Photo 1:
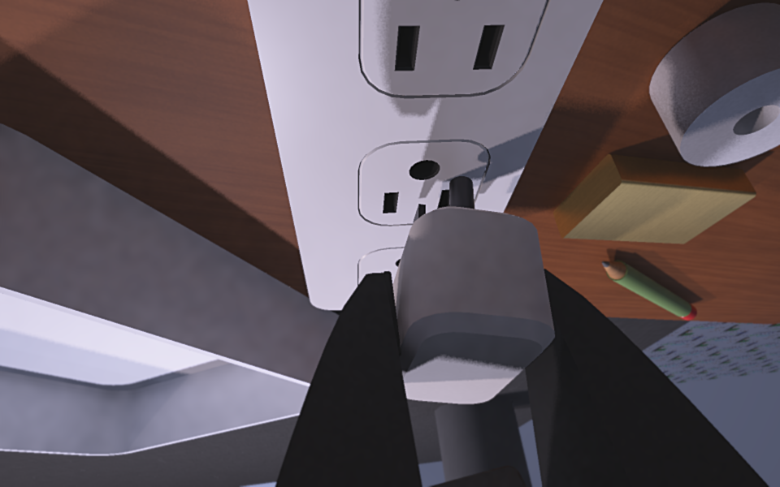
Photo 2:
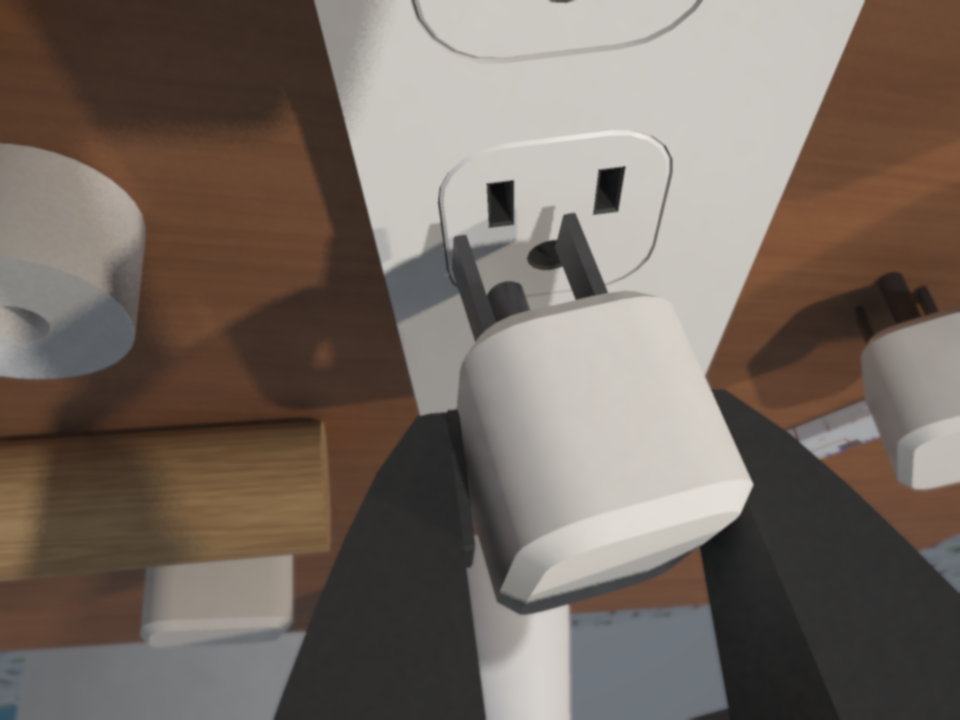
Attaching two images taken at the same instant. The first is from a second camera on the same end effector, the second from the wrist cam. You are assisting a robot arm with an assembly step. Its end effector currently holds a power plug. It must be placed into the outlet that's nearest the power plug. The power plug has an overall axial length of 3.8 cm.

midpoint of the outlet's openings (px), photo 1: (421, 187)
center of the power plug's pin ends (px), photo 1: (453, 200)
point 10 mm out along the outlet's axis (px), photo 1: (428, 226)
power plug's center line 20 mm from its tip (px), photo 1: (457, 282)
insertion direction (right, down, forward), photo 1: [-0.12, -0.86, 0.49]
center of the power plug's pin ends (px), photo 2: (507, 263)
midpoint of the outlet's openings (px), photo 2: (553, 226)
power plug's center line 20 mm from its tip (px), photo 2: (560, 412)
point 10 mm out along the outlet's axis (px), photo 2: (567, 293)
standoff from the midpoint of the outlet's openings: 4.3 mm
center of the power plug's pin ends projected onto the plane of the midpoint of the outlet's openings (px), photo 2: (502, 235)
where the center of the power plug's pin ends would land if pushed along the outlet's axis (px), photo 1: (449, 184)
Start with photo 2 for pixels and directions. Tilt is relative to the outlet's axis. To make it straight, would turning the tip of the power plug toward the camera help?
No
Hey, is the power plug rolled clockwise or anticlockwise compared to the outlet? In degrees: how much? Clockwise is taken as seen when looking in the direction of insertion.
5° clockwise
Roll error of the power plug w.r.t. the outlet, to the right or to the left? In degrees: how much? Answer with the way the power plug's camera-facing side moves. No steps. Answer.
5° right
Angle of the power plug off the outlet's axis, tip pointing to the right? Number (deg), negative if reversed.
-8
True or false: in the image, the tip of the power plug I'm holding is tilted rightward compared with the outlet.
False
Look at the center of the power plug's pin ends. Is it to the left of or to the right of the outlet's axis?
left
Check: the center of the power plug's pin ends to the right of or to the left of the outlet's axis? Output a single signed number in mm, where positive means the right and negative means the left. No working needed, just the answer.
-6.3
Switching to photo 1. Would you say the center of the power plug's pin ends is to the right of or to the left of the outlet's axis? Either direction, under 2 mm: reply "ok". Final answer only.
right
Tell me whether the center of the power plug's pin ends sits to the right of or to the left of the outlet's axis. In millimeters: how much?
6.2 mm right
